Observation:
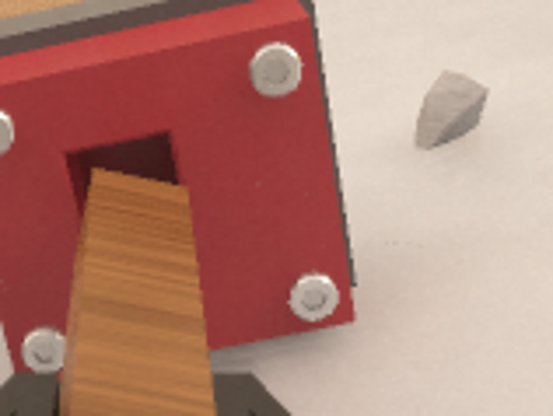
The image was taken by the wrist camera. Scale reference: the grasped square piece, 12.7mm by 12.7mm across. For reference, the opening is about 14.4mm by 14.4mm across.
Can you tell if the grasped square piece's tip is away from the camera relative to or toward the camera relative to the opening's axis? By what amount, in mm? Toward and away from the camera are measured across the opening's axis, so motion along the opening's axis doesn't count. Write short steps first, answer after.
Tip at (130, 223), opening at (127, 196)
Gap along the axis ≈ 6.4 mm
Pushed straight in, it lands at (130, 208)
Its miss has a component of 12.8 px away from the camera
Scale that way ≈ 7.05 px/mm
Offset = 12.8 / 7.05 = 1.8 mm
=> 1.8 mm away
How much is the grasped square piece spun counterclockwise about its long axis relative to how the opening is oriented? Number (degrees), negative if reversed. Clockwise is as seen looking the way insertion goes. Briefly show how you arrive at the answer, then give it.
Across its tip, its midline runs from (84, 213) to (176, 232)
Matched to the opening, that would run from (84, 232) to (176, 213)
So it's rolled about 24° clockwise
=> -24
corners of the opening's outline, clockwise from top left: (64, 156), (168, 134), (189, 234), (88, 255)
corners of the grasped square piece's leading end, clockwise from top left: (93, 167), (187, 187), (166, 276), (75, 257)
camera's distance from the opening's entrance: 19.2 cm
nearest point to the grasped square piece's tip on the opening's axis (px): (127, 209)
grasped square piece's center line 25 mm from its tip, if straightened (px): (130, 287)
